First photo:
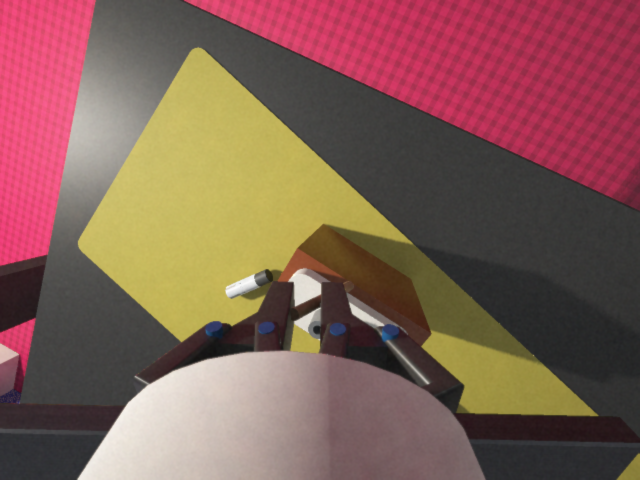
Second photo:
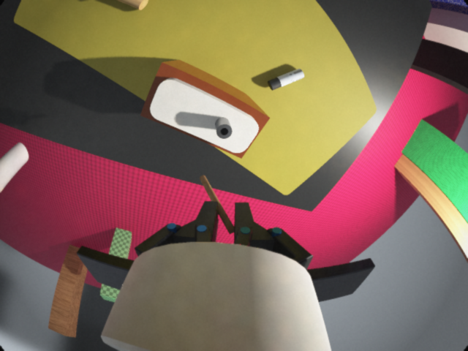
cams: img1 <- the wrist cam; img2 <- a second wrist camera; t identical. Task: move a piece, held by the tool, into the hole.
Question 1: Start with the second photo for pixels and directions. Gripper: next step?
Swing the piece's tail end 19° left and 8° towards the camera, pivoting on its tip. Move the piece 19 mm right and 31 mm towards the camera. Then slide it straight in.
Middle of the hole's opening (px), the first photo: (317, 330)
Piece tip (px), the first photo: (349, 285)
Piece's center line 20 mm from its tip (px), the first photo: (331, 295)
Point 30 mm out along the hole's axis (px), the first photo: (305, 363)
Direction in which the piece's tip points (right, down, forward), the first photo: [0.49, -0.07, 0.87]
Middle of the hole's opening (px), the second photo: (224, 131)
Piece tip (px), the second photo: (202, 177)
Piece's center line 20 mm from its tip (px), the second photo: (212, 197)
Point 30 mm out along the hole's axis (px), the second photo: (229, 153)
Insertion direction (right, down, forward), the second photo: [-0.15, -0.61, 0.78]
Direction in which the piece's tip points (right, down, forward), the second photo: [-0.46, -0.64, 0.62]
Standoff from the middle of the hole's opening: 9 mm
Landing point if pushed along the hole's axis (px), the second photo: (202, 170)
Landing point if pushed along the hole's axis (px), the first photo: (350, 279)

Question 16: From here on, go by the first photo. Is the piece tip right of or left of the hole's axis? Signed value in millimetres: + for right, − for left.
9
